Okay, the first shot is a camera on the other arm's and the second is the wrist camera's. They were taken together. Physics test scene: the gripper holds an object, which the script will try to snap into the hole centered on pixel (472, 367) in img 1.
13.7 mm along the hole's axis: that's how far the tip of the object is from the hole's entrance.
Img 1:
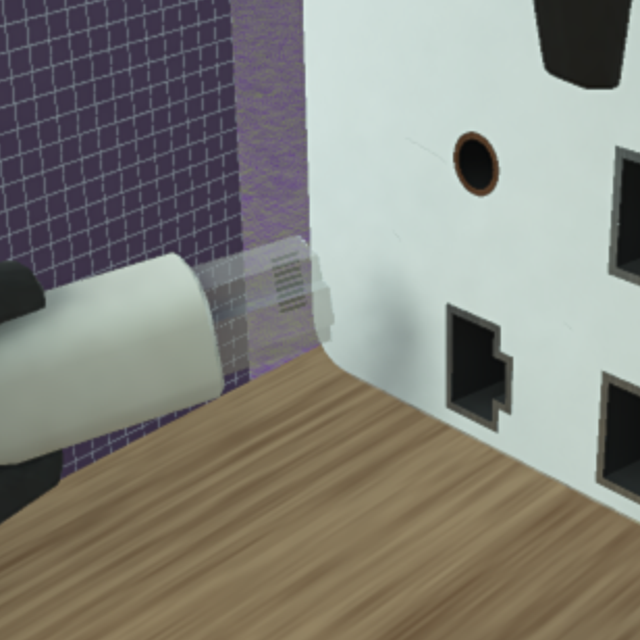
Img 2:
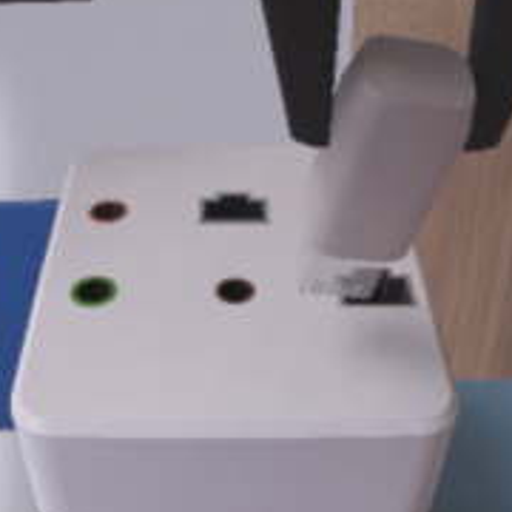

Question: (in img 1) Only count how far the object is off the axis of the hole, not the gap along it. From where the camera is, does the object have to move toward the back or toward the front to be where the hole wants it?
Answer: front
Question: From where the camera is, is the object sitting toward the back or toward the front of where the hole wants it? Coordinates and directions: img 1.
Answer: back
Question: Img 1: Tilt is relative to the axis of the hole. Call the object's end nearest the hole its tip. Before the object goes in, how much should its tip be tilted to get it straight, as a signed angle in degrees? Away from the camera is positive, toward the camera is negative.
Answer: +18°
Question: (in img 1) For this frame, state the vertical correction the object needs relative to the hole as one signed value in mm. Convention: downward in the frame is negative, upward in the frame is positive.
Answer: -15.8 mm
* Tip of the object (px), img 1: (316, 287)
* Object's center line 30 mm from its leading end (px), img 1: (78, 361)
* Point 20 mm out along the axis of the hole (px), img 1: (347, 418)
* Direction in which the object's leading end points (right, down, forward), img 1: [0.91, -0.31, 0.27]
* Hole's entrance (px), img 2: (375, 290)
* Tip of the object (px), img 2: (332, 279)
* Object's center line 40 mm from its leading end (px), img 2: (404, 106)
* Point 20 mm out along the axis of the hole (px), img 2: (388, 201)
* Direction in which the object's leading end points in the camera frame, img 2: [-0.13, 0.51, 0.85]
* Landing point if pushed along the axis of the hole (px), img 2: (325, 340)
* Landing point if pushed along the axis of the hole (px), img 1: (401, 258)
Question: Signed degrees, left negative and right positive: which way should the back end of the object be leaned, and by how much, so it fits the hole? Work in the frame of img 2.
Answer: -11°
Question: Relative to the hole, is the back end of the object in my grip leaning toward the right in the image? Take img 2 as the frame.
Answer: Yes
